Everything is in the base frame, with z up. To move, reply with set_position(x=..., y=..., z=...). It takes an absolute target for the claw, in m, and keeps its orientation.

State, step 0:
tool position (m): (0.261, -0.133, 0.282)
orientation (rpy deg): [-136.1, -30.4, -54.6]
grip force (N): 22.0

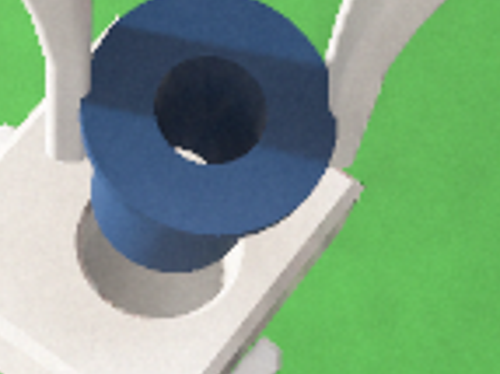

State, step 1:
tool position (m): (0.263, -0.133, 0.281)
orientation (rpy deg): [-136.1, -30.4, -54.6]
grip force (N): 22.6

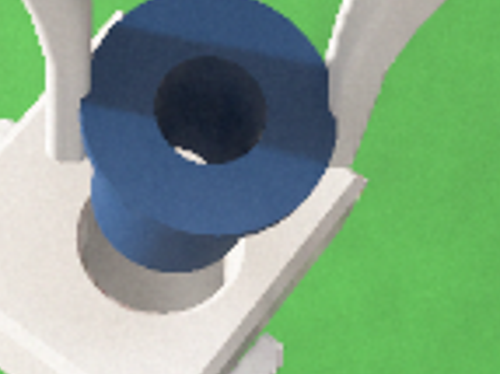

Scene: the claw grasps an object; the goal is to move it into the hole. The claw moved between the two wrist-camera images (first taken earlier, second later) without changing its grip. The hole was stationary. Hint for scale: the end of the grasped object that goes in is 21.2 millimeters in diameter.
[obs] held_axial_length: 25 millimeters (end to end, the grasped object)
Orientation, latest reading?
[-136.1, -30.4, -54.6]
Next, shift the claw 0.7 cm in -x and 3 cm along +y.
set_position(x=0.256, y=-0.103, z=0.281)
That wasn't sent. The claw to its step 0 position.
set_position(x=0.261, y=-0.133, z=0.282)
